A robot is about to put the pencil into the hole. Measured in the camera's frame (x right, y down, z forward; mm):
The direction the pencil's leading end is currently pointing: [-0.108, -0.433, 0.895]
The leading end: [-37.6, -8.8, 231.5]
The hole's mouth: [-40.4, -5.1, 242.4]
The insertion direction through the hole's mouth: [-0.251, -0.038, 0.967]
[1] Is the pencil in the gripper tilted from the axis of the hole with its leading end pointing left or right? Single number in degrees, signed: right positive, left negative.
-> +7
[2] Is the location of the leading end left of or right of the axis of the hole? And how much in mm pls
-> Right, 0.1 mm
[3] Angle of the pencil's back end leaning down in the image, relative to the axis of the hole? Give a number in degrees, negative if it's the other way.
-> +23
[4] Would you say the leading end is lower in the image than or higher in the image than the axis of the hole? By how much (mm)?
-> Higher, 4.1 mm
